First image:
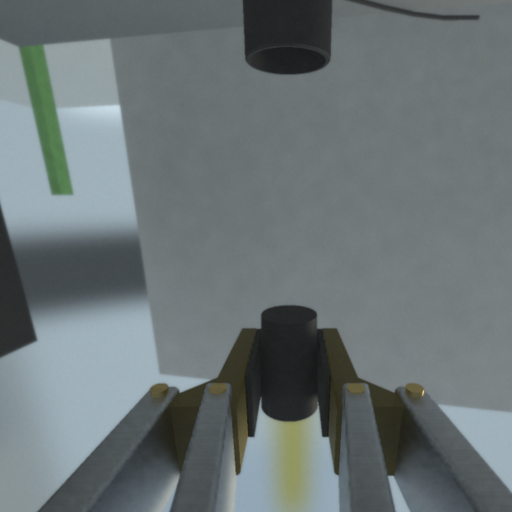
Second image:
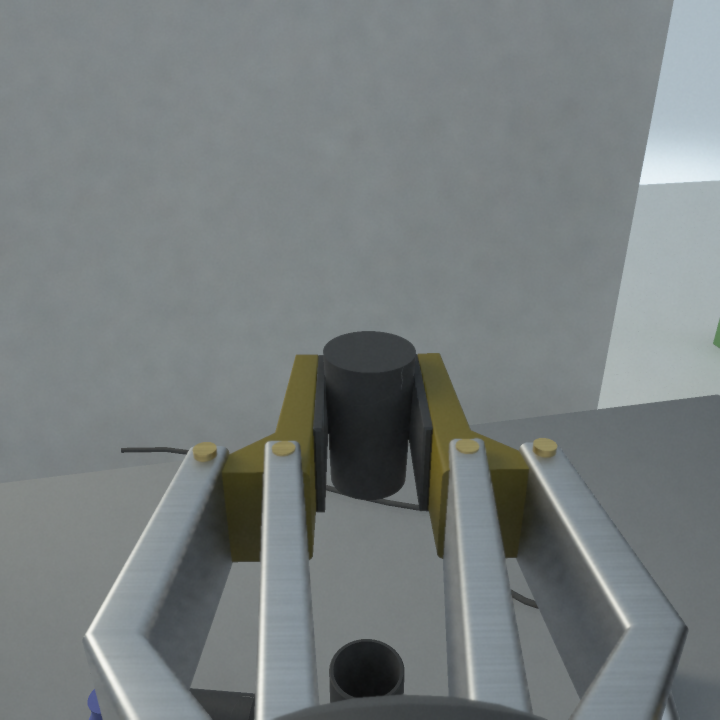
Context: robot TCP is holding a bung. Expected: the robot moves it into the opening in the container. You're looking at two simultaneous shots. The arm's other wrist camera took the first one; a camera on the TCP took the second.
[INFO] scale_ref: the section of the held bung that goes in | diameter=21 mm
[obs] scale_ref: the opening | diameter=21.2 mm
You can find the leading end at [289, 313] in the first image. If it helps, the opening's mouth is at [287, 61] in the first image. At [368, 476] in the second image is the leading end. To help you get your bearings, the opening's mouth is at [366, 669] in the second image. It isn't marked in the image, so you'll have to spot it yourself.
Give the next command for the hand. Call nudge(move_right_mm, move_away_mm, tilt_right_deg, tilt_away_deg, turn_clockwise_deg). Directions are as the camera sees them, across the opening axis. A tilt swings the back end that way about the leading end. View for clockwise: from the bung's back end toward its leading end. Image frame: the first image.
nudge(0.0, -0.1, 0, 0, 0)
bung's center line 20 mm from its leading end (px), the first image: [289, 364]
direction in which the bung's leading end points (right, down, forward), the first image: [0.00, -0.94, -0.33]
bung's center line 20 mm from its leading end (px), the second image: [368, 411]
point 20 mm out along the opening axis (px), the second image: [367, 624]
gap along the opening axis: 75.1 mm
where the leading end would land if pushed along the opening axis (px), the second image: [367, 669]
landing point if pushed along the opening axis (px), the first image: [287, 61]
